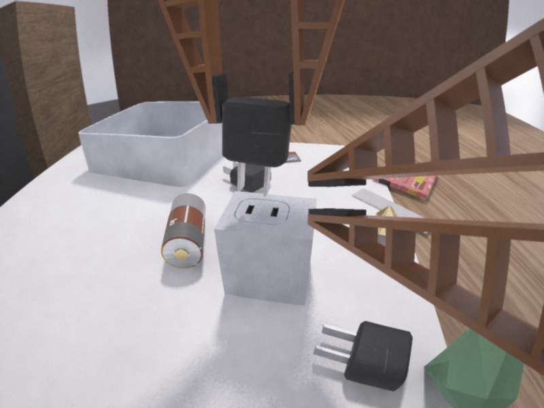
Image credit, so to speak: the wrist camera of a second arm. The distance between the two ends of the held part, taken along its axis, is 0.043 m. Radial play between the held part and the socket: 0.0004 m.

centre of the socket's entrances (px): x=262, y=210
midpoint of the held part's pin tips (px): x=253, y=191
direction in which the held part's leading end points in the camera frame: [-0.07, 0.85, 0.51]
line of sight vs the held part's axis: 61 degrees
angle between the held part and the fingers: 7 degrees
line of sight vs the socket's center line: 56 degrees
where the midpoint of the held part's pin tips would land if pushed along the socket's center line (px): x=254, y=211
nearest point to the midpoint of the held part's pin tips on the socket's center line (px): x=261, y=190
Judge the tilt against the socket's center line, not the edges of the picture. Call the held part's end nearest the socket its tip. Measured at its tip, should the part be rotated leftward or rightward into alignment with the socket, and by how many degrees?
Rightward, 4°
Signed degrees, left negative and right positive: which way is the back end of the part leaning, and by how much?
+4°
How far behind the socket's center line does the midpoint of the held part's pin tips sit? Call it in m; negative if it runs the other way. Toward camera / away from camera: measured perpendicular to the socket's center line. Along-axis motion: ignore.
-0.0004
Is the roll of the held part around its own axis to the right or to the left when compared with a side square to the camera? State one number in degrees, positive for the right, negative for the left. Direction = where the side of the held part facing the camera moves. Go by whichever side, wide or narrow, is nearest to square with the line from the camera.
-15
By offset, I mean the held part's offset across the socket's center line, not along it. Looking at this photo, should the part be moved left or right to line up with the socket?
It should be moved right.
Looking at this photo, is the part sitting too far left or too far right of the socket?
It's sitting too far left.
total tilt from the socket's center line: 5 degrees
